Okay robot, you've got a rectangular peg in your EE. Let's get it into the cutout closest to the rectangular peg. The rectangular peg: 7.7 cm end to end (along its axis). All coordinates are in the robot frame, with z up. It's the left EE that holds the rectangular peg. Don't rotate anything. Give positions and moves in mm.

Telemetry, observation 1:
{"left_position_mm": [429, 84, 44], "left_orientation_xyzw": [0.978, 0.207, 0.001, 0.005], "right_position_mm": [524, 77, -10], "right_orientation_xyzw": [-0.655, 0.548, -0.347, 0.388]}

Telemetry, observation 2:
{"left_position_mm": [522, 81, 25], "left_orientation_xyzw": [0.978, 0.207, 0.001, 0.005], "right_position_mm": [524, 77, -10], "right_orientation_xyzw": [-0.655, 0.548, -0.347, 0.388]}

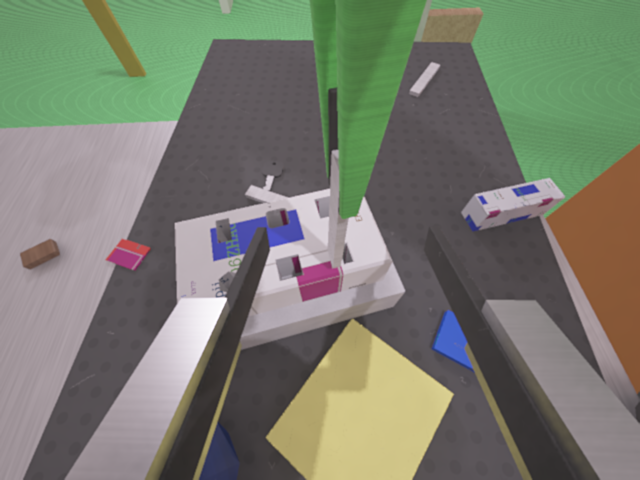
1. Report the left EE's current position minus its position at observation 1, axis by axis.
[93, -3, -19]
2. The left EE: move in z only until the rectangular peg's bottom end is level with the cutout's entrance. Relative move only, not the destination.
[0, 0, -7]
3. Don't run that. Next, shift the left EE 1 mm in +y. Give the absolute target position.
[522, 82, 25]
